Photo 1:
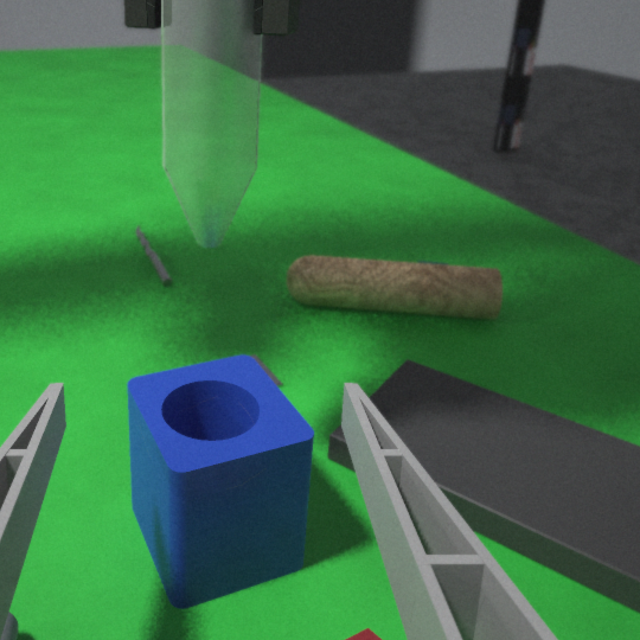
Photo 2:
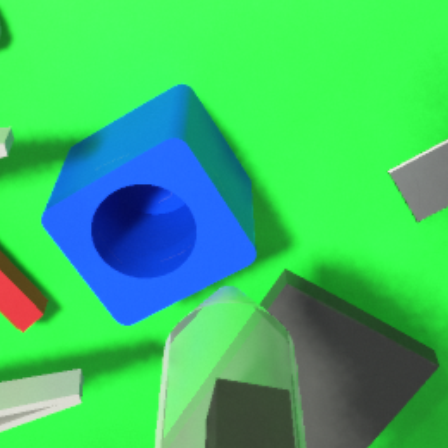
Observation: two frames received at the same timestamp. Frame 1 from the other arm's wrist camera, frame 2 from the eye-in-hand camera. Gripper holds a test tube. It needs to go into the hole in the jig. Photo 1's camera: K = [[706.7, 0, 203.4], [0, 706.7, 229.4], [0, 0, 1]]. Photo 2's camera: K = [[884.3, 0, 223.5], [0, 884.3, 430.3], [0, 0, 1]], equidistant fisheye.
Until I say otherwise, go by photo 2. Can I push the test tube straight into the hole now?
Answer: Not yet. Move the test tube 21.5 mm left and 6.3 mm farther from the camera. Then guide it straight in.
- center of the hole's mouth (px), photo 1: [210, 408]
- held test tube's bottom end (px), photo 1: [209, 243]
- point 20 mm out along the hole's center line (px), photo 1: [211, 347]
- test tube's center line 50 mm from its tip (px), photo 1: [211, 68]
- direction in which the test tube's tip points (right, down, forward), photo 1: [-0.01, 0.93, 0.38]
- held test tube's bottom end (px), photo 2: [228, 298]
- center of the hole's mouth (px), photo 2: [143, 232]
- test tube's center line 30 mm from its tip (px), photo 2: [229, 379]
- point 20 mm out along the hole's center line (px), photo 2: [137, 269]
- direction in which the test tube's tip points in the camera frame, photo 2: [0.00, -0.63, 0.77]
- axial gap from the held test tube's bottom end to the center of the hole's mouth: 41.1 mm
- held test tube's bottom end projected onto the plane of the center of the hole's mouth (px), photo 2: [228, 217]
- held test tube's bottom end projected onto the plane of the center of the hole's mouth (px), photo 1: [207, 364]

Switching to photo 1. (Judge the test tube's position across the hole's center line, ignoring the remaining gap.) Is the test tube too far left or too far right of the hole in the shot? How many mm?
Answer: Left, 1.1 mm

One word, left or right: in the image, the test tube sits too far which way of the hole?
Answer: left
